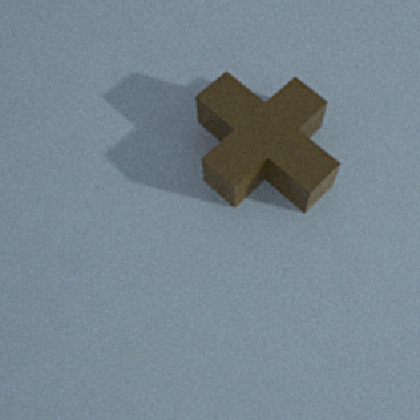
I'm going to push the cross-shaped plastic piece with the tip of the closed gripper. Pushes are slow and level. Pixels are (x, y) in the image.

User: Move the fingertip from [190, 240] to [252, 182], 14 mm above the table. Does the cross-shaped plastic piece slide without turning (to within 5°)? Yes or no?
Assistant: No
